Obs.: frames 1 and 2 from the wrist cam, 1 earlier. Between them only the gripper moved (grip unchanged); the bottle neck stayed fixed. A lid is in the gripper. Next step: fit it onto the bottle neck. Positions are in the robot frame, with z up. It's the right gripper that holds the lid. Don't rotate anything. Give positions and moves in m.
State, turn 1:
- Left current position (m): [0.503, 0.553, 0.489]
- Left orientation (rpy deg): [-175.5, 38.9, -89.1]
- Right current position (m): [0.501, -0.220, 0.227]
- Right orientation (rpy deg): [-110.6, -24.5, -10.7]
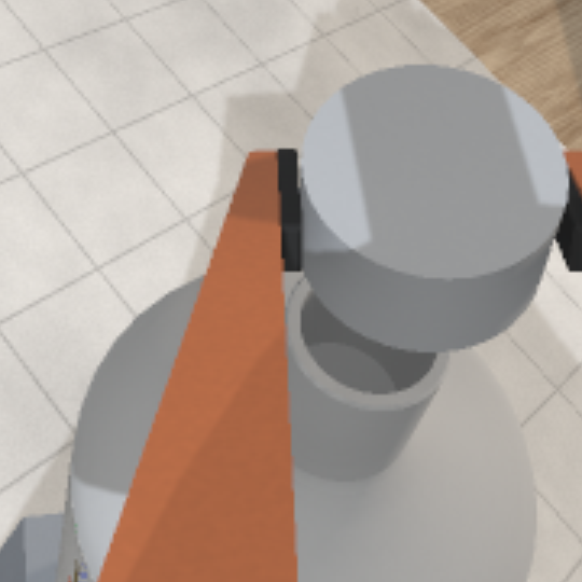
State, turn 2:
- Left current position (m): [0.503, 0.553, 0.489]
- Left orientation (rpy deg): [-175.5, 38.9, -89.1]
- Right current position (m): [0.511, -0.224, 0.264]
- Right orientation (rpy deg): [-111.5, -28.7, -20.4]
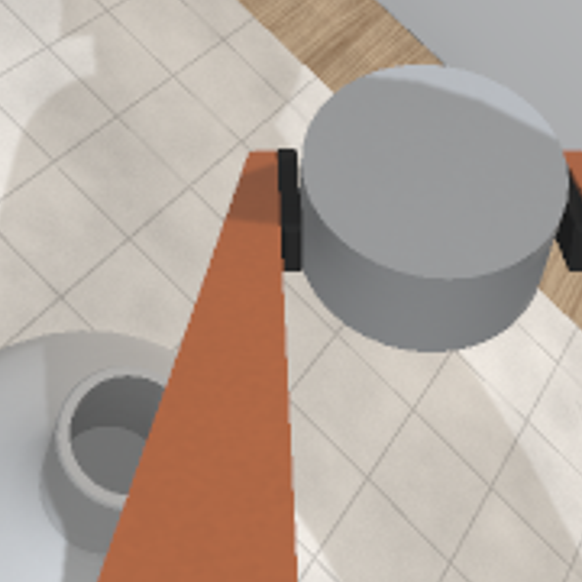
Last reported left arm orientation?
[-175.5, 38.9, -89.1]
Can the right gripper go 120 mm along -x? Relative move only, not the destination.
[-0.120, 0.000, 0.000]
